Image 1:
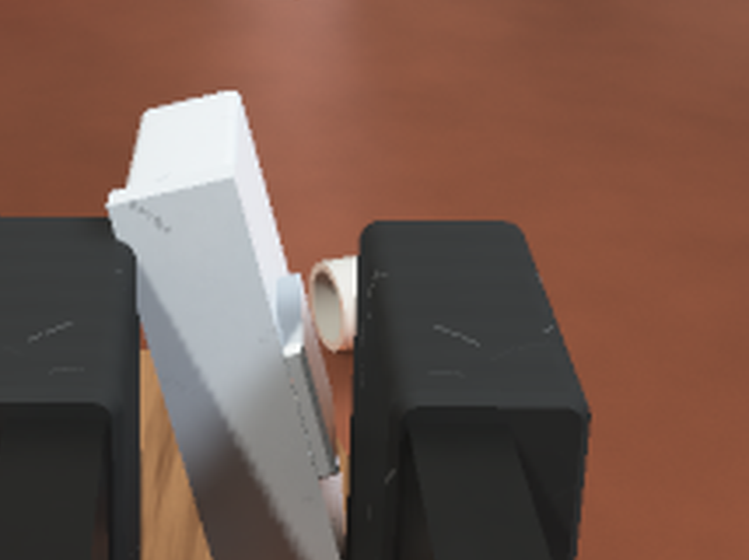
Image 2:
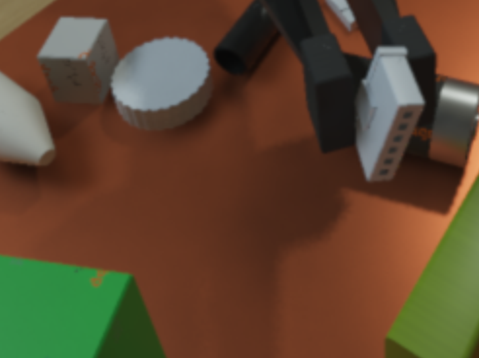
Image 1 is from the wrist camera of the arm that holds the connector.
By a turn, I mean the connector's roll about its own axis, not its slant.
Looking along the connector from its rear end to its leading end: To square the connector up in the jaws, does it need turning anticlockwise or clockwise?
Clockwise
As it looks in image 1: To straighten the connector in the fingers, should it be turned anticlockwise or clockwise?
Clockwise
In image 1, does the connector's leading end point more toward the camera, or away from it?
Away
